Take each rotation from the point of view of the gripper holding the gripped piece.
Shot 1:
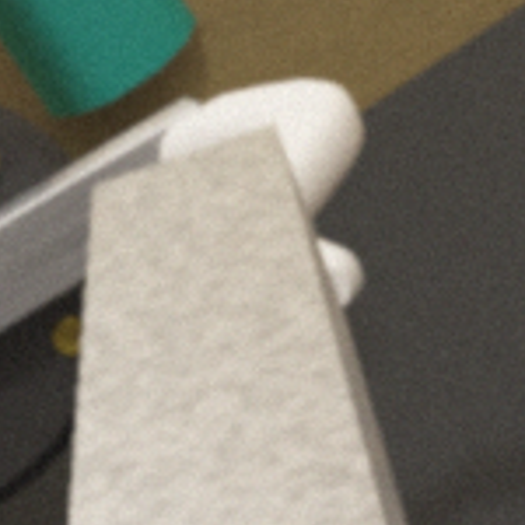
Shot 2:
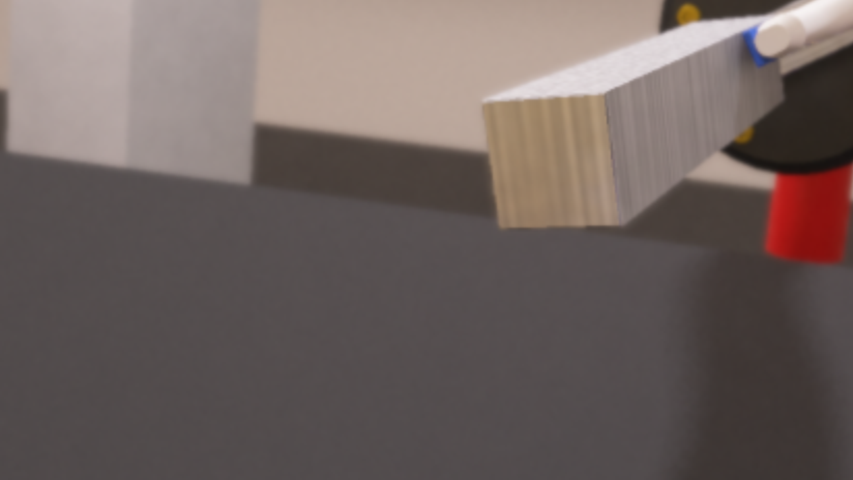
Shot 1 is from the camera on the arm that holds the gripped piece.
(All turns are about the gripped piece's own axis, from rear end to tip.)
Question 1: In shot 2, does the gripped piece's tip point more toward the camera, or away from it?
toward
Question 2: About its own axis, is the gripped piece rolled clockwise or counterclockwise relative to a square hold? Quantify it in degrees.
counterclockwise, 20 degrees
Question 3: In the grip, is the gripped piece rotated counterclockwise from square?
yes
